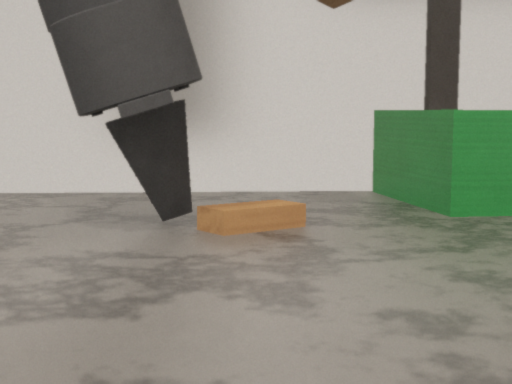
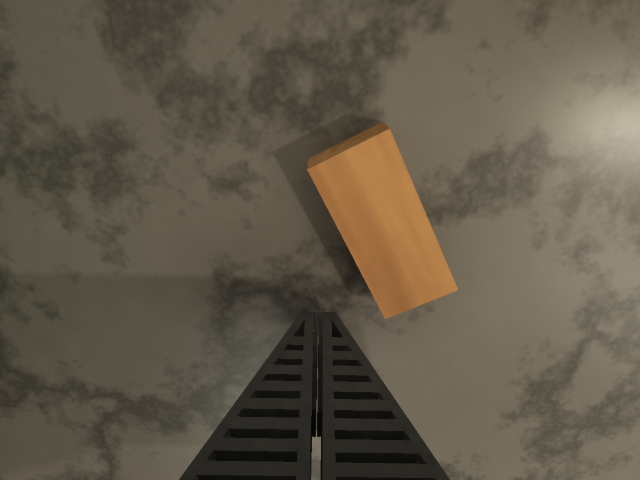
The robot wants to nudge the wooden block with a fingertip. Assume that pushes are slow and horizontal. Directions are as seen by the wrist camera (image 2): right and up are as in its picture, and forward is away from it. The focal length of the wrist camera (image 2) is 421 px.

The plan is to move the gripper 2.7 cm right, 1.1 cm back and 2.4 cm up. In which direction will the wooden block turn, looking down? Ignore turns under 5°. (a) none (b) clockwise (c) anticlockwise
c
